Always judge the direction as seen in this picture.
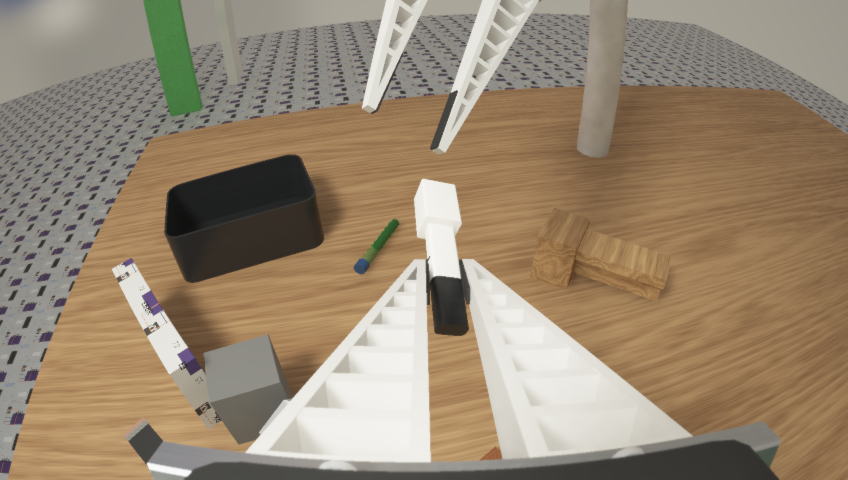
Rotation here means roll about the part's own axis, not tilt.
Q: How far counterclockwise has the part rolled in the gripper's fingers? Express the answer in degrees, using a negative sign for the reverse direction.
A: -17
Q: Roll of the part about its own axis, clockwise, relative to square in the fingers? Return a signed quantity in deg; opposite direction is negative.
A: 17
